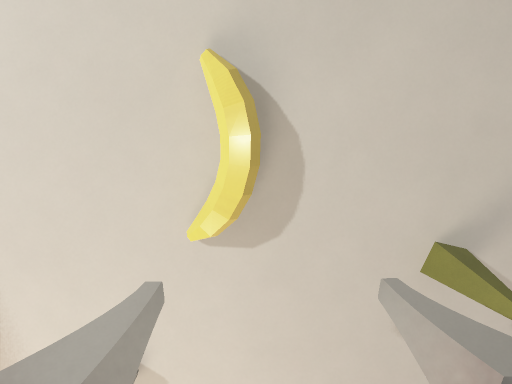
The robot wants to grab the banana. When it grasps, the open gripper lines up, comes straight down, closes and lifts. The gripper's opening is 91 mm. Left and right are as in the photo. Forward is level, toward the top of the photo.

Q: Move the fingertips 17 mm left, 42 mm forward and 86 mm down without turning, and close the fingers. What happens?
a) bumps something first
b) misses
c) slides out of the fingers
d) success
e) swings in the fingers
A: d

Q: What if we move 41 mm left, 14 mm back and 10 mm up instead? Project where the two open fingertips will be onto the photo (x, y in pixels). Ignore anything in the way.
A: (49, 341) and (285, 336)

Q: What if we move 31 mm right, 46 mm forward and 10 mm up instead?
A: (233, 189) and (504, 189)

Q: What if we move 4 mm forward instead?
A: (162, 283) and (380, 280)

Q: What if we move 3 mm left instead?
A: (155, 291) and (371, 288)

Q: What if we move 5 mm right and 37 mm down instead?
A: (195, 246) and (353, 245)

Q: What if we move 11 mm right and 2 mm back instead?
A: (190, 293) and (404, 290)

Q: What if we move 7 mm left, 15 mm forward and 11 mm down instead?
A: (153, 245) and (355, 244)
